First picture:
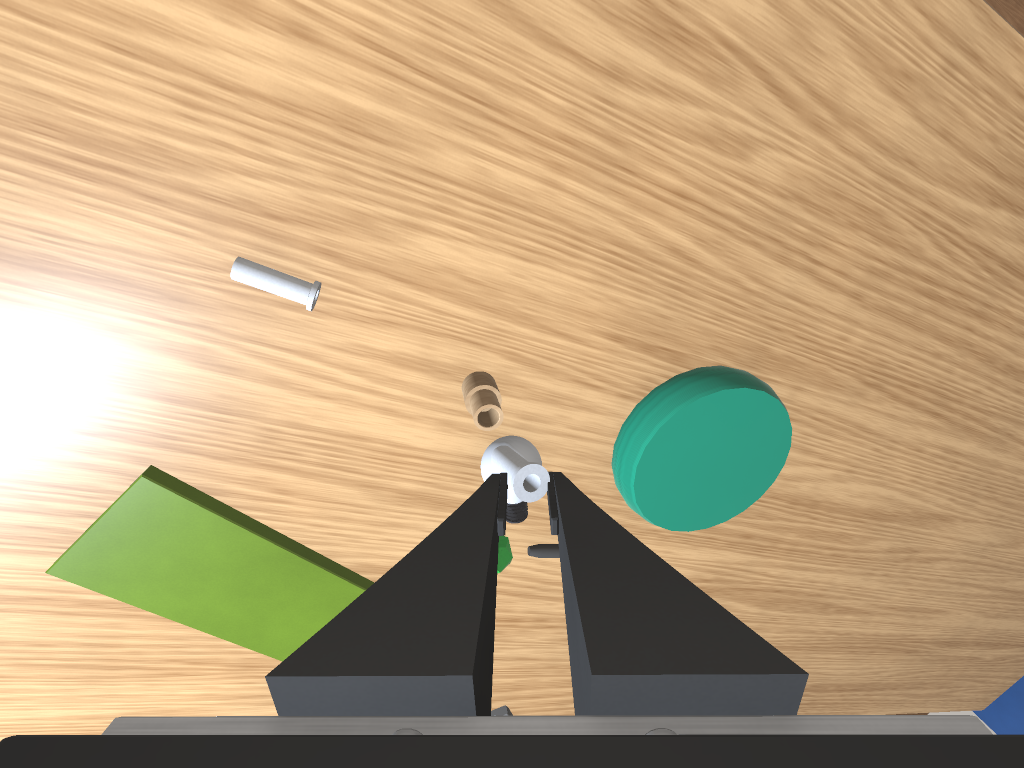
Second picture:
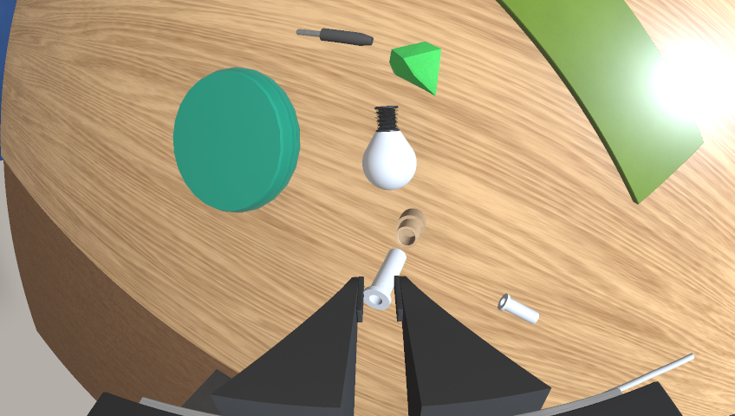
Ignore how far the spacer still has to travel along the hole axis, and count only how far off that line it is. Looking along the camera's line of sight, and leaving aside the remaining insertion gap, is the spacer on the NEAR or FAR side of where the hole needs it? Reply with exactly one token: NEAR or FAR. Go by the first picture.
FAR

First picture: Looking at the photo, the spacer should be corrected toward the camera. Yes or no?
Yes

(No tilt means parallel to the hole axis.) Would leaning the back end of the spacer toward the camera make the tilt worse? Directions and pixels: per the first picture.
Yes

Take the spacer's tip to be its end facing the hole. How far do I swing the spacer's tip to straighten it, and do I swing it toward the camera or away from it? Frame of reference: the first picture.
15°, toward the camera

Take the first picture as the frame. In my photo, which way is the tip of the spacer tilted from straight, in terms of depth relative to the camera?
Away from the camera

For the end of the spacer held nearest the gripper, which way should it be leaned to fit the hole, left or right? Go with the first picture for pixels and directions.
left

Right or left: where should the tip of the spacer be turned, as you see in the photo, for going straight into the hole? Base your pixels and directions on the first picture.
right

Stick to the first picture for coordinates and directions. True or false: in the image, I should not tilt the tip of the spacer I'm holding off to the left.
True
